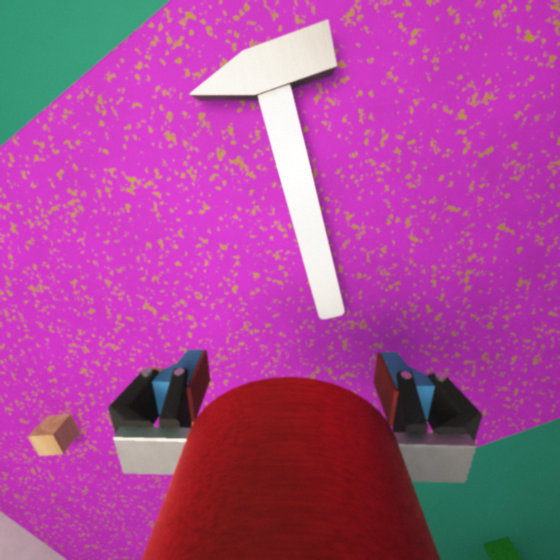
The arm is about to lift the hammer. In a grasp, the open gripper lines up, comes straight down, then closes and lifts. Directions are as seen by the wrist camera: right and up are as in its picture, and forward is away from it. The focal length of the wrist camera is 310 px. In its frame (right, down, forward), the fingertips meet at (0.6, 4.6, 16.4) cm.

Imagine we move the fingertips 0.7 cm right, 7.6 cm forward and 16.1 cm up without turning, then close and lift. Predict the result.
It's held firmly, and lifts cleanly.
